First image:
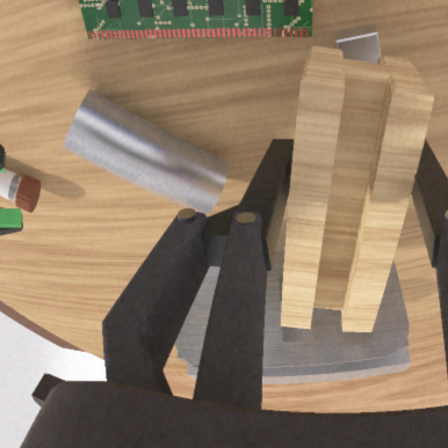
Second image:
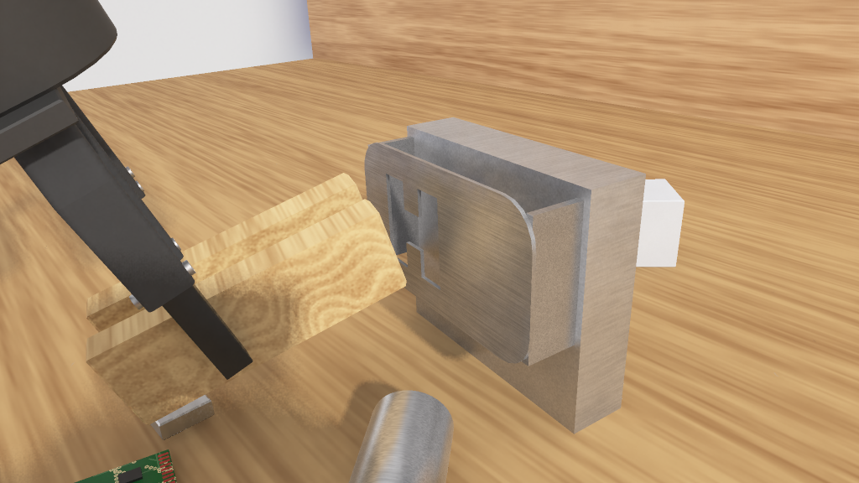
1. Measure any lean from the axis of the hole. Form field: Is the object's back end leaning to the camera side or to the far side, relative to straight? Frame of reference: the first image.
The back end leans 17.9° to the far side.
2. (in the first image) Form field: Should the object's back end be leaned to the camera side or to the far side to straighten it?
The back end should be leaned 17.9° to the camera side.
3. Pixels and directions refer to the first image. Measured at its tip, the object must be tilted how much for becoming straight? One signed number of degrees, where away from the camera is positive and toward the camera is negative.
+17.9°
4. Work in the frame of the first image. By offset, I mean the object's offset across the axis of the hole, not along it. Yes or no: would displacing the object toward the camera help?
No
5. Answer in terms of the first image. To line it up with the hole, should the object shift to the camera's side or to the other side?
the other side
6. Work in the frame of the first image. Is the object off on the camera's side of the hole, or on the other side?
the camera's side
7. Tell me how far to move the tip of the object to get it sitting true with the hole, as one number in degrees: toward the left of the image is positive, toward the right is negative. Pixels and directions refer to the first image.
-11.3°
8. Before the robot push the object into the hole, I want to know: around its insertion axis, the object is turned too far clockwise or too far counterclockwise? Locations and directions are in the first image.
Too far clockwise
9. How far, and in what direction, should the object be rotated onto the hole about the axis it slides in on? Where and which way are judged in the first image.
6.6 degrees counterclockwise
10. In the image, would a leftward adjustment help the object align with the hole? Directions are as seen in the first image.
Yes
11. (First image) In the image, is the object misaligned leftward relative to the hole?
No
